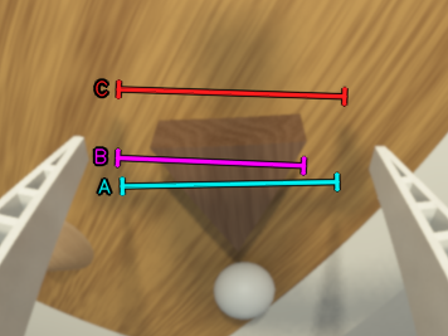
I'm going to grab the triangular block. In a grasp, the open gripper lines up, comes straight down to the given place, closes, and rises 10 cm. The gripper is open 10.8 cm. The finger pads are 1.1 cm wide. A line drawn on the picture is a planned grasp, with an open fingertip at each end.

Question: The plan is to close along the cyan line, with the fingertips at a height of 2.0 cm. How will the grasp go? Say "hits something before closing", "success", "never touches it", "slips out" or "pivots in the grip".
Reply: success
